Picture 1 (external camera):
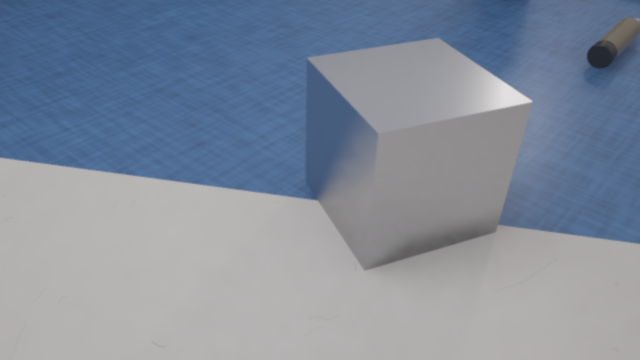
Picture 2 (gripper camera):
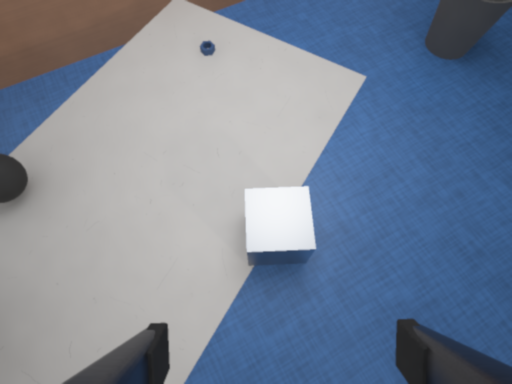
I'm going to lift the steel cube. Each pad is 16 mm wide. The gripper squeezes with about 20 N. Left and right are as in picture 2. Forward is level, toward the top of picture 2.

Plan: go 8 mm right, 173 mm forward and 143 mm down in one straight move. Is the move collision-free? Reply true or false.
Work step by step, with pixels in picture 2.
Path of the gripper's tip: (282, 344) to (274, 151)
Height above the table: 216 mm to 73 mm
Nothing is in the way.
Answer: true
